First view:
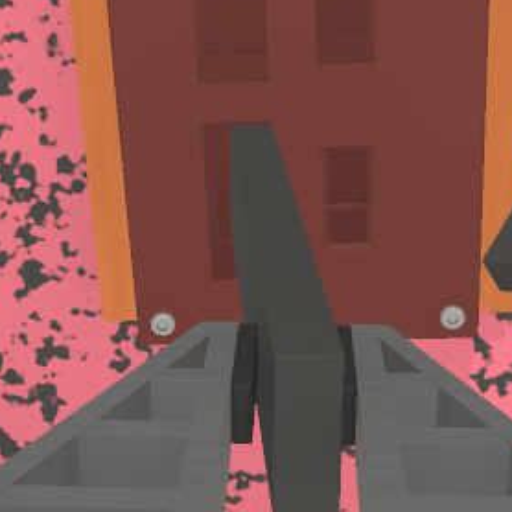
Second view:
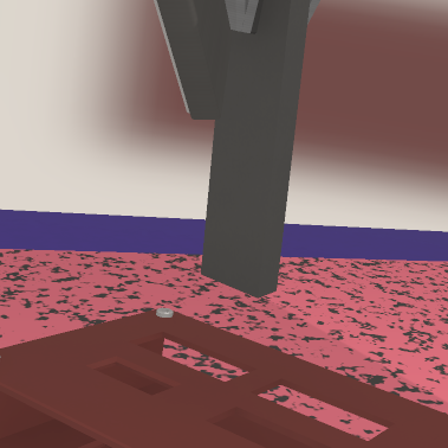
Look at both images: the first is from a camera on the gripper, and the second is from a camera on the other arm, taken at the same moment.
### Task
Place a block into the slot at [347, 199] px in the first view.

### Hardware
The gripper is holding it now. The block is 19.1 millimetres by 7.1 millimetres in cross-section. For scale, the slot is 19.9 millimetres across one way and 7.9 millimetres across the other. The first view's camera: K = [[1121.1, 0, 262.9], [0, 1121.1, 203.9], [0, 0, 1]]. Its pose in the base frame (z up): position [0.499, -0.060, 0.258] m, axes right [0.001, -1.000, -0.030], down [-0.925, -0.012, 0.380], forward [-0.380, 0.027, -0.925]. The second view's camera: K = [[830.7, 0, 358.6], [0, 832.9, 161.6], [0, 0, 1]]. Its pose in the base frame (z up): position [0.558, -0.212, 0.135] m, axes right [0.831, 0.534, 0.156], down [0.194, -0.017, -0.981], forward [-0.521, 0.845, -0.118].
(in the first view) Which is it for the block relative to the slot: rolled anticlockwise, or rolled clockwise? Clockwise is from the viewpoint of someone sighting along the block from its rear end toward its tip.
clockwise
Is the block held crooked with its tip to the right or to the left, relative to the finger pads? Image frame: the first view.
left
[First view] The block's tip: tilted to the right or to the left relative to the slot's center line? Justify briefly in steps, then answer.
Tip at (250, 178)
50 mm back along its center line: (277, 299)
If it were straight, that would be at (235, 313)
The difference has a component of 41.8 px to the right
At about 7.56 px/mm, that's 41.8 / 7.56 = 5.5 mm
Its rear end leans asin(5.5 / 50) = 6° that way, so its tip points to the left
Answer: left
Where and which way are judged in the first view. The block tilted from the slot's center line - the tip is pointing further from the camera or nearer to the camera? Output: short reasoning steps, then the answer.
Tip at (250, 178)
50 mm back along its center line: (277, 299)
If it were straight, that would be at (235, 313)
The difference has a component of 13.3 px nearer to the camera
At about 6.74 px/mm, that's 13.3 / 6.74 = 2.0 mm
Its rear end leans asin(2.0 / 50) = 2° that way, so its tip points further from the camera
Answer: further
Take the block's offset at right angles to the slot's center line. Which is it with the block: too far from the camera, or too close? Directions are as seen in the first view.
Too close to the camera, 14.0 mm.
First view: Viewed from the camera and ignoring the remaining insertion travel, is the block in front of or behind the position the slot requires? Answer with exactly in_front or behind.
in_front
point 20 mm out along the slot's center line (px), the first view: (352, 241)
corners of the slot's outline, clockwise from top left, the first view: (326, 152), (367, 151), (368, 244), (328, 245)
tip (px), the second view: (238, 282)
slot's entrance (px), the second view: (133, 374)
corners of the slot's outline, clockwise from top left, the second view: (92, 365), (116, 358), (174, 383), (151, 392)
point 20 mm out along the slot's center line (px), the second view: (143, 296)
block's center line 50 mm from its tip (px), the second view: (258, 86)
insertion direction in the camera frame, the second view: [-0.16, 0.98, 0.12]
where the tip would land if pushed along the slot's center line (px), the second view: (224, 375)
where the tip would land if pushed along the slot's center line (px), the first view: (256, 133)
